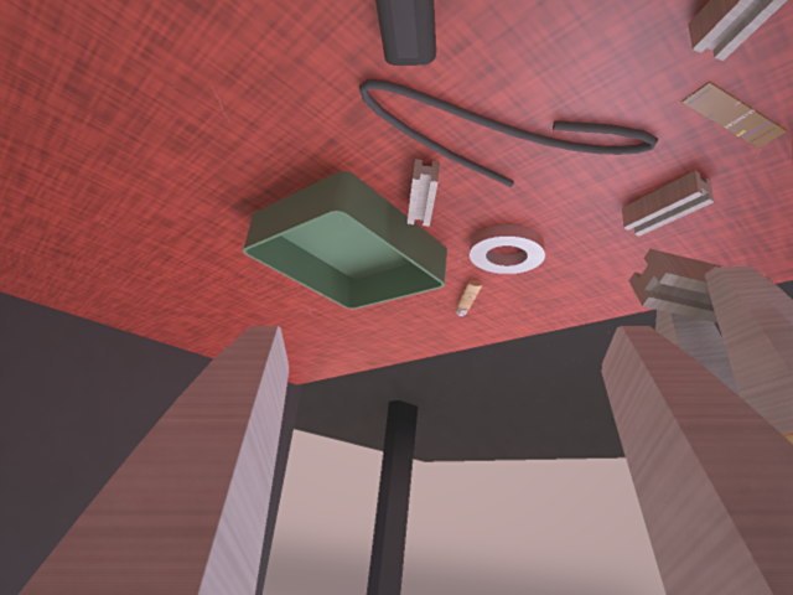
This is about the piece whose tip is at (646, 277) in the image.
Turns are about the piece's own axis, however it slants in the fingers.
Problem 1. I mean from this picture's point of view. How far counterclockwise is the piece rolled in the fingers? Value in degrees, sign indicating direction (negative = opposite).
26
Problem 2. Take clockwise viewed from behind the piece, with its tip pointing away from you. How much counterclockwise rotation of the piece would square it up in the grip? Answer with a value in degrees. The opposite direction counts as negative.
26
